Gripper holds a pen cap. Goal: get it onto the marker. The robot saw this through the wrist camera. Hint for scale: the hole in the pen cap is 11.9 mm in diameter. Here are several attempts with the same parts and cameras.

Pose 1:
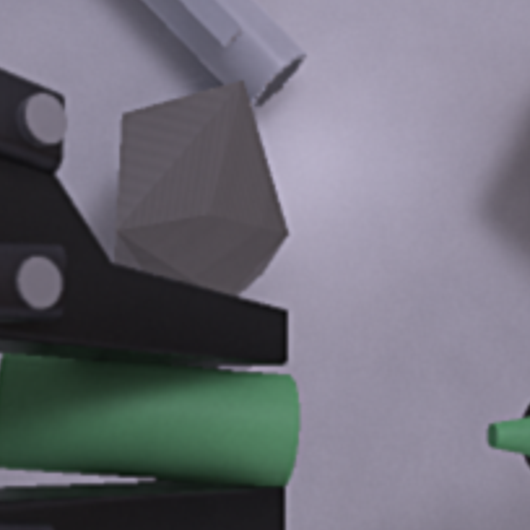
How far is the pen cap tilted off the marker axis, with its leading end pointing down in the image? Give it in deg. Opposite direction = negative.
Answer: 3
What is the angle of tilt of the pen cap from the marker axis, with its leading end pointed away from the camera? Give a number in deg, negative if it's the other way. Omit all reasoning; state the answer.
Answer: 0
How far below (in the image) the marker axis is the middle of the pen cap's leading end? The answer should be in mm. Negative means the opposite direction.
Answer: 0.0
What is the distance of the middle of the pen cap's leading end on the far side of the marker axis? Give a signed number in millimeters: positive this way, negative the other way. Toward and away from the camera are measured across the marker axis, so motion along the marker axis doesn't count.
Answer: 0.5
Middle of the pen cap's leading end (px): (286, 431)
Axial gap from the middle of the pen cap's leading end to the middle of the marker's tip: 26.5 mm

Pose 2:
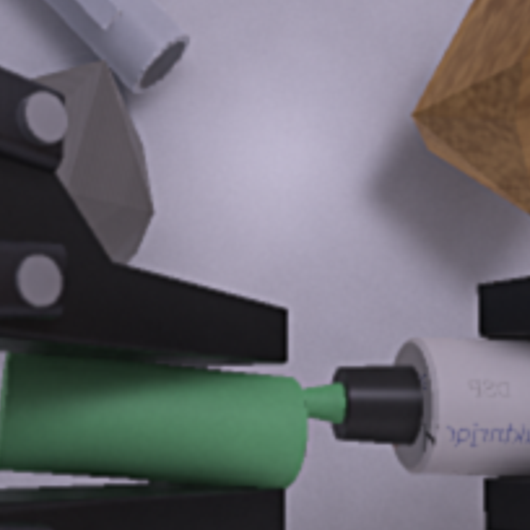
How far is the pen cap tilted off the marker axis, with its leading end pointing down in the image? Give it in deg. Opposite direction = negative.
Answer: 4
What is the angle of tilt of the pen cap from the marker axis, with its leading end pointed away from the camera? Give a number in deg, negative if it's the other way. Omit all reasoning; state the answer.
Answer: 8
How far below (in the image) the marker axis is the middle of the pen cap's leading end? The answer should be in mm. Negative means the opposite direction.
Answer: 3.9
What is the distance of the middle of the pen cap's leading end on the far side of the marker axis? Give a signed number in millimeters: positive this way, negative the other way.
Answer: -2.8
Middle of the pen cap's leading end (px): (287, 433)
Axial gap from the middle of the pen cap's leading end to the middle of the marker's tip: 1.2 mm

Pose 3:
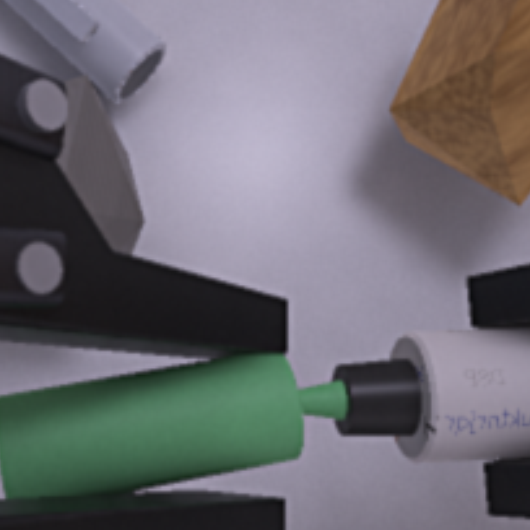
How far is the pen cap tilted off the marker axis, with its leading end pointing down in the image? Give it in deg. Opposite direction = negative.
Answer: -8
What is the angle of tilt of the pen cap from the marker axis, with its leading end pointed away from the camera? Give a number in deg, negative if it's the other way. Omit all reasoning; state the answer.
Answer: 1
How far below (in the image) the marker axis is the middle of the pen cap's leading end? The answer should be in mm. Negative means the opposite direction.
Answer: 0.1
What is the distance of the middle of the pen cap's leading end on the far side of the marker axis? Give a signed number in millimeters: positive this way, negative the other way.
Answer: -7.3
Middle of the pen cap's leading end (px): (286, 403)
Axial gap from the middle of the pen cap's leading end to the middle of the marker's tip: 3.0 mm

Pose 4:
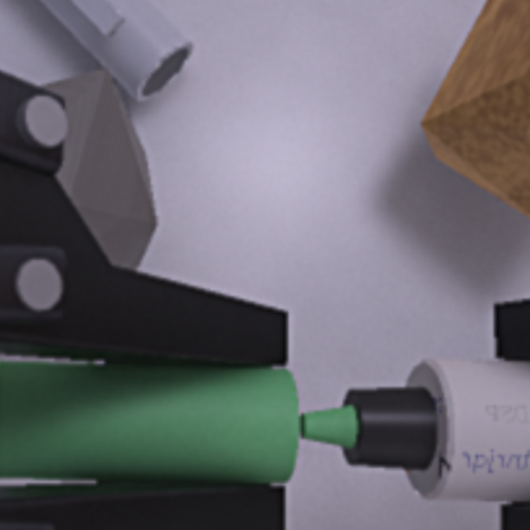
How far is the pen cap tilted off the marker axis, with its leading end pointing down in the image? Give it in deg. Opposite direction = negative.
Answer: 0
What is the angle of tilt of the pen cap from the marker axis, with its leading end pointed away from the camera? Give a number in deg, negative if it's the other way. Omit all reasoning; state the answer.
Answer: 0
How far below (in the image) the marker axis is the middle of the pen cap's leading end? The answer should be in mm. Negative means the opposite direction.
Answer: 0.0
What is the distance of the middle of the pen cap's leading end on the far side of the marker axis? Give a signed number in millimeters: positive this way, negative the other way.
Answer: 0.0
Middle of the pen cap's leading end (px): (286, 425)
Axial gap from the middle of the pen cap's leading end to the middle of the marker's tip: 1.9 mm

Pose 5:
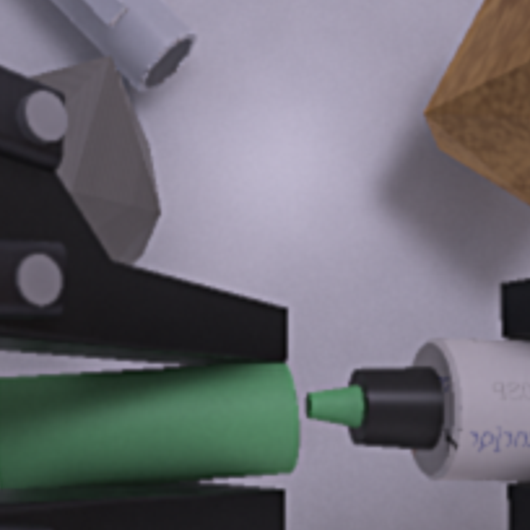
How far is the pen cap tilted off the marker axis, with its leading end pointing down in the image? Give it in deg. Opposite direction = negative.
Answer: -5
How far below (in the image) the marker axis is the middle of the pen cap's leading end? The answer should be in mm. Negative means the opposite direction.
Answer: 1.4
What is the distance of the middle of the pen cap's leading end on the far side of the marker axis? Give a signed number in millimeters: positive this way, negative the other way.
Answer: 0.7
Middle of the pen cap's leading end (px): (286, 416)
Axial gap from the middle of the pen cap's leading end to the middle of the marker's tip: 2.5 mm

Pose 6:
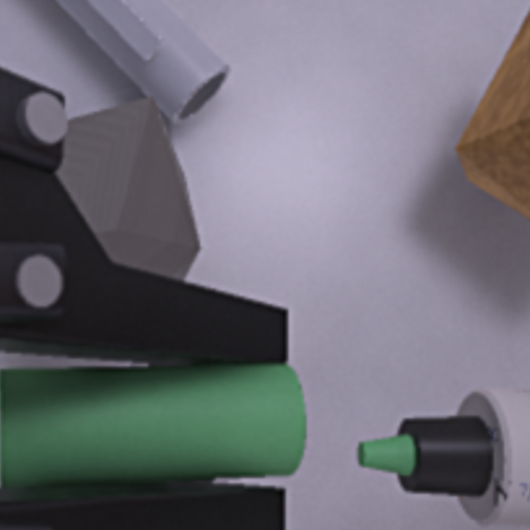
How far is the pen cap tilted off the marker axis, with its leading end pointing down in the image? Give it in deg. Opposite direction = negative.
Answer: -3
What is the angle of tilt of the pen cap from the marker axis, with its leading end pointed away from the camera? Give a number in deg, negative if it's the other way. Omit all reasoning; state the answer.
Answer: 6
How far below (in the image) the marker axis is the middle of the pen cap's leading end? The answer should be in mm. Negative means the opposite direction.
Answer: -4.3
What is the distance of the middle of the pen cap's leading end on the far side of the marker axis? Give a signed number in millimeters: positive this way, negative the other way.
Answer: -2.7
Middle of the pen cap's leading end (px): (287, 418)
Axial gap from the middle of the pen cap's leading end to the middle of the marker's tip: 10.2 mm

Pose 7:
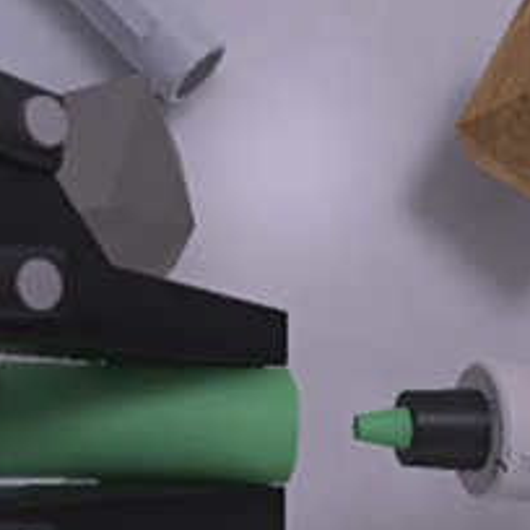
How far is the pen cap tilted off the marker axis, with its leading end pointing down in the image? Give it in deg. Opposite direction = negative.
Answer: 0
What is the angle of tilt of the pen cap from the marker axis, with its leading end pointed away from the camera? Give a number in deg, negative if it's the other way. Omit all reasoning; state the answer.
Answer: 0
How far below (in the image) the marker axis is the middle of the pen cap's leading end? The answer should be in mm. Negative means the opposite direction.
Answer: 0.0
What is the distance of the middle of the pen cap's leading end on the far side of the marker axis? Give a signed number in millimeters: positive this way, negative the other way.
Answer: 0.0
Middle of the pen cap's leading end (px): (286, 425)
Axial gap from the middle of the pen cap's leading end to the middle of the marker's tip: 8.8 mm

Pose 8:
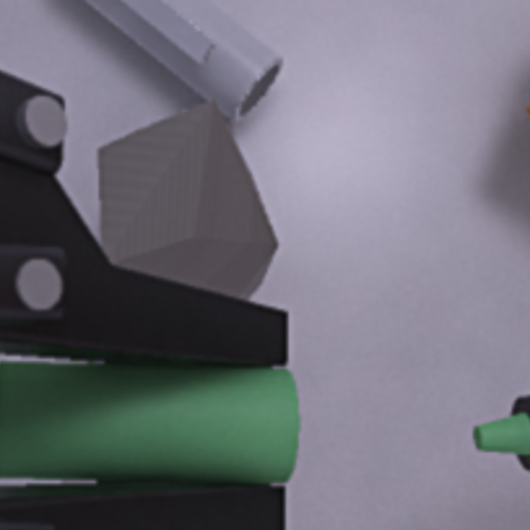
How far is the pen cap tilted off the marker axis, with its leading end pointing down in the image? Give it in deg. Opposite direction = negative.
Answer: 6
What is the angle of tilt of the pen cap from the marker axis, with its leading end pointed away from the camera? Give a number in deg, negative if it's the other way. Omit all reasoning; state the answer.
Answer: 5
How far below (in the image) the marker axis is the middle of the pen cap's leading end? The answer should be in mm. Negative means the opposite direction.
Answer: -3.7
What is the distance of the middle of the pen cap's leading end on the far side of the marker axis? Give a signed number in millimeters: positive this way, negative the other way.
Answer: -1.2
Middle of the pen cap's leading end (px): (286, 425)
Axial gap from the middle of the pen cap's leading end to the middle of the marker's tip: 24.1 mm
